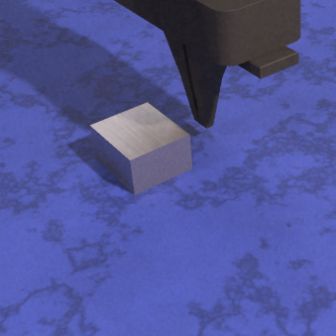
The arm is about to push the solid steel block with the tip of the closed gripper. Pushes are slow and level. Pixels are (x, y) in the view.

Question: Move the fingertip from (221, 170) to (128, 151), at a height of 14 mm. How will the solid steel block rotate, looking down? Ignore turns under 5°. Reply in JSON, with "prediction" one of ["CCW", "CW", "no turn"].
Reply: {"prediction": "CW"}
